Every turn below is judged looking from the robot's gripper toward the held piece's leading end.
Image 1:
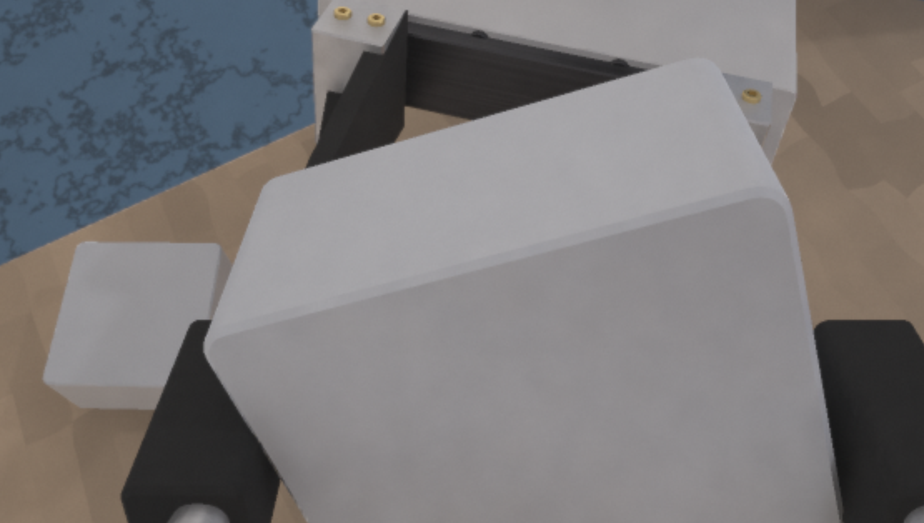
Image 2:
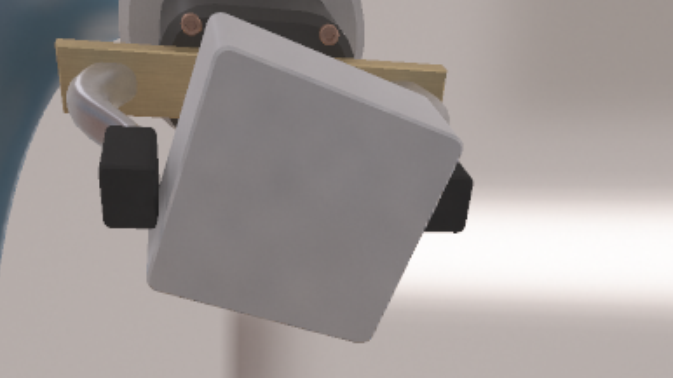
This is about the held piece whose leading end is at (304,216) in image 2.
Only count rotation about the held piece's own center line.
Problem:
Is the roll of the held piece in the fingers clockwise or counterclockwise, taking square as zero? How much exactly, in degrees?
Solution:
18° counterclockwise

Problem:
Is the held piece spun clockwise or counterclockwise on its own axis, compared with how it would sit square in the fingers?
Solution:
Counterclockwise
